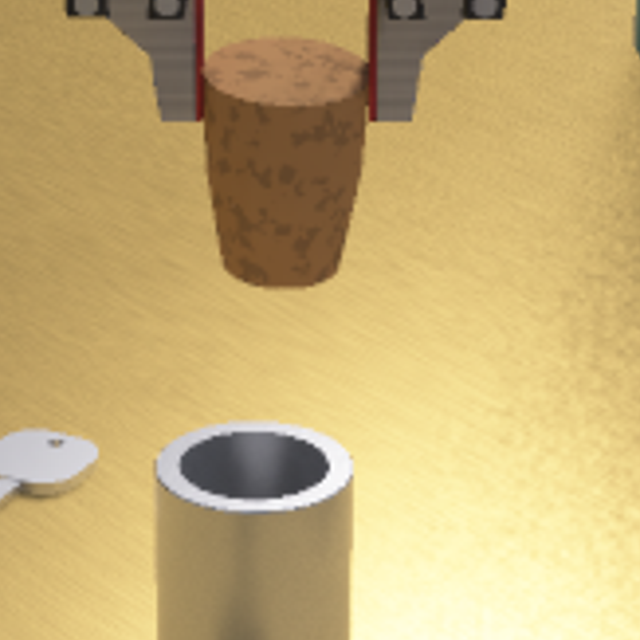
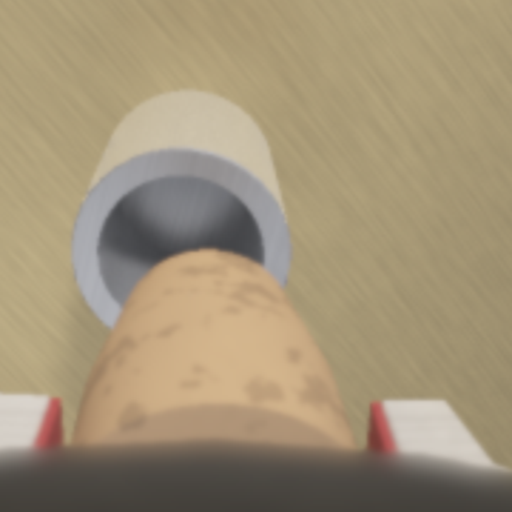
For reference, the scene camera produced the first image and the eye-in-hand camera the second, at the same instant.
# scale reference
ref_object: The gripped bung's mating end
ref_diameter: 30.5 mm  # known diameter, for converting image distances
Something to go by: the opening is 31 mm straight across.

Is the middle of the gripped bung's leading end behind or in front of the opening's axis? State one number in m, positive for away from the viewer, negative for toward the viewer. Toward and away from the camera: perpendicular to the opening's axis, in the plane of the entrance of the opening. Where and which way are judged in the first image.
0.006
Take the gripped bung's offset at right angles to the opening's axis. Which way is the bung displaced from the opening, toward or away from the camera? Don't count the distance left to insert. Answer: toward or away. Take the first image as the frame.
away
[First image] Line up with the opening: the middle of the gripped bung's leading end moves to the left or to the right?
left
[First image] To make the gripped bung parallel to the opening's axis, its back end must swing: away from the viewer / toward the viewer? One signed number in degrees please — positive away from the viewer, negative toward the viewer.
4
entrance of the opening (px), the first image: [254, 464]
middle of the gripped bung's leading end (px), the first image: [280, 261]
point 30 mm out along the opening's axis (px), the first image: [254, 331]
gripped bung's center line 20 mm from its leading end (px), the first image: [283, 170]
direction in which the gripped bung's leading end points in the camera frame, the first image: [-0.05, 0.83, 0.55]
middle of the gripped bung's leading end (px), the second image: [207, 327]
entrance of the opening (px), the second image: [180, 256]
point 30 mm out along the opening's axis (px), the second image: [174, 327]
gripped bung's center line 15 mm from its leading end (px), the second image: [209, 389]
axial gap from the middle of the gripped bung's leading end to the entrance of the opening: 0.043 m
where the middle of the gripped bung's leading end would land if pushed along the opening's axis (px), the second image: [208, 225]
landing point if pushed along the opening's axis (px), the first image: [279, 451]
